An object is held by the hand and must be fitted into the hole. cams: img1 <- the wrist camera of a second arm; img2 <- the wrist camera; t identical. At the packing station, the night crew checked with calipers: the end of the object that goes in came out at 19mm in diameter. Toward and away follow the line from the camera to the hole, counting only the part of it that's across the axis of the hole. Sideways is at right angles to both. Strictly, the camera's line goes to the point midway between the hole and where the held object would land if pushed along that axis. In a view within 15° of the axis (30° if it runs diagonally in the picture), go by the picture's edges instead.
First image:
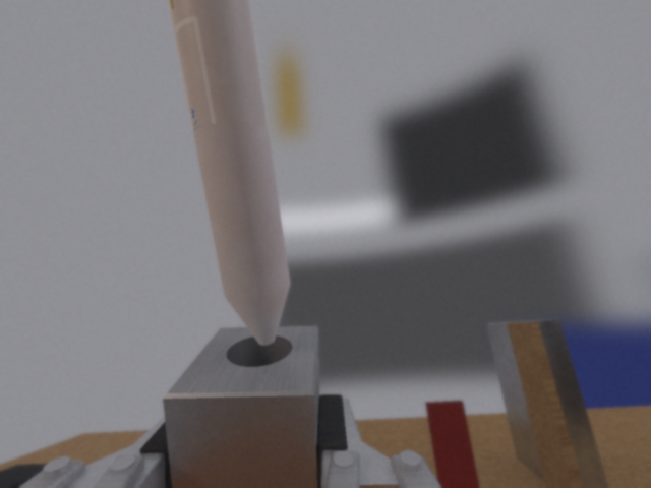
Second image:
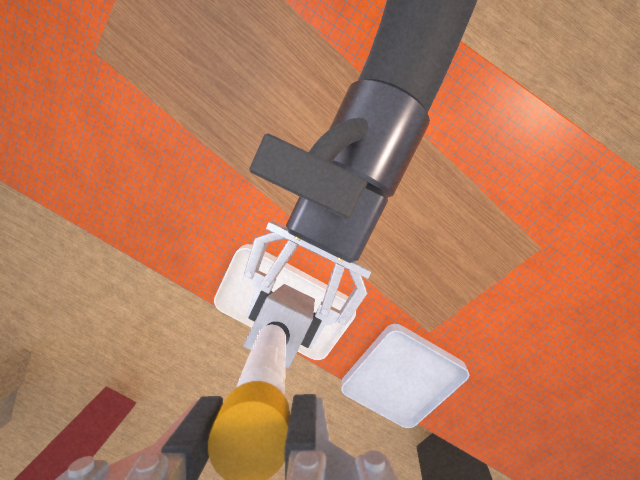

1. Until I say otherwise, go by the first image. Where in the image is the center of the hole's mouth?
(260, 349)

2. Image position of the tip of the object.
(266, 341)

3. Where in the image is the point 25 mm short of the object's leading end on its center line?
(253, 262)

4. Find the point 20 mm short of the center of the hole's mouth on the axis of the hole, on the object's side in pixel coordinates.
(256, 287)

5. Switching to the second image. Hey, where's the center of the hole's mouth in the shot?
(275, 335)

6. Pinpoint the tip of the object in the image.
(272, 332)

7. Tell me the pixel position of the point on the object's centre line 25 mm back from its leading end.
(270, 343)

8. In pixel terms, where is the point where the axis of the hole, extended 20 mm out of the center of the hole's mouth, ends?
(271, 344)

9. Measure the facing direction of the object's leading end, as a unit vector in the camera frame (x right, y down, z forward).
[-0.11, 0.06, 0.99]

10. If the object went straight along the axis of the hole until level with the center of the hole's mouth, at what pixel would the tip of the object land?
(273, 331)

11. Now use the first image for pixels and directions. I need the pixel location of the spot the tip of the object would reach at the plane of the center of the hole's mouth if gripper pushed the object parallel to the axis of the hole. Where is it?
(267, 352)

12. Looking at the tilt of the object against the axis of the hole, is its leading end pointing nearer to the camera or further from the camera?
Further

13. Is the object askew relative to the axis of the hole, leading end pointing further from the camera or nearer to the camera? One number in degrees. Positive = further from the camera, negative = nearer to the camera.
2

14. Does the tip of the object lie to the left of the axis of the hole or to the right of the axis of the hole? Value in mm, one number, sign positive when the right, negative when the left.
2.2

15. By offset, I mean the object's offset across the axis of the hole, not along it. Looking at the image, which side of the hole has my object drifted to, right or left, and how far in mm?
Right, 2.2 mm

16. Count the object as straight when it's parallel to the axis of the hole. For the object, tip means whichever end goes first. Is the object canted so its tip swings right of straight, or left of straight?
Right

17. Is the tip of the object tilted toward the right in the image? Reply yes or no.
yes

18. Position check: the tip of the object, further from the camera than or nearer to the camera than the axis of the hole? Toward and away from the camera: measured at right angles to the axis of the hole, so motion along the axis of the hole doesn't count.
Nearer

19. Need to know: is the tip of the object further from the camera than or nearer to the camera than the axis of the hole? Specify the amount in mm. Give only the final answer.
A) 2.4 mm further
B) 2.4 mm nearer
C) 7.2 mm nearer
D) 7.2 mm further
B
